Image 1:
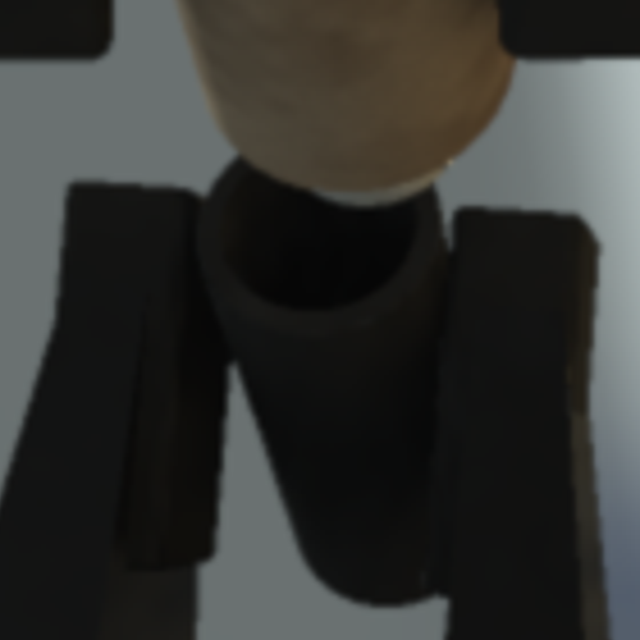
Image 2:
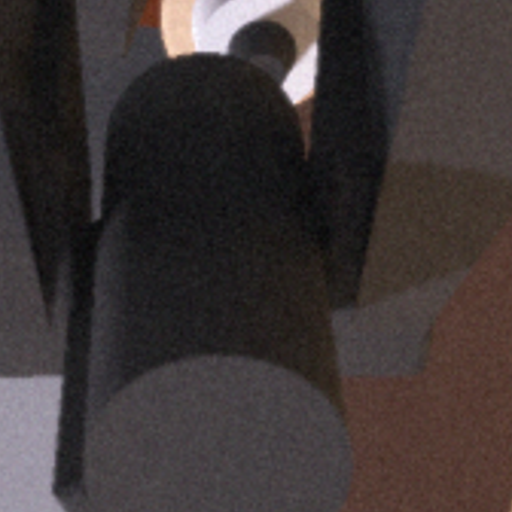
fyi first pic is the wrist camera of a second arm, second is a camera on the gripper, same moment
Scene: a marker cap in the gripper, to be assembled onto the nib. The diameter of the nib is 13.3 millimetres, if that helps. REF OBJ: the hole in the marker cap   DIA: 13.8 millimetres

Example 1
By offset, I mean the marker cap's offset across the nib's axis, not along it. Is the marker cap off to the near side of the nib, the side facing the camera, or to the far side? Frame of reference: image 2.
far
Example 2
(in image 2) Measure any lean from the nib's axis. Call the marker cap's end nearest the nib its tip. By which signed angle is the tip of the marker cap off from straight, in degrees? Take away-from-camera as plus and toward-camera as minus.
+2°
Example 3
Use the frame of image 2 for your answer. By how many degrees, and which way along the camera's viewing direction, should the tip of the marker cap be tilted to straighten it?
2° toward the camera
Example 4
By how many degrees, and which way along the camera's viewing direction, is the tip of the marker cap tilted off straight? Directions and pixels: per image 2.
2° away from the camera
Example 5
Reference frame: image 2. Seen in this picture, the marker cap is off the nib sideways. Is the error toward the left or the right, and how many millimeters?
Toward the left, 5.6 mm
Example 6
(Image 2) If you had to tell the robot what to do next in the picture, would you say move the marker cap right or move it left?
I'd say move it right.
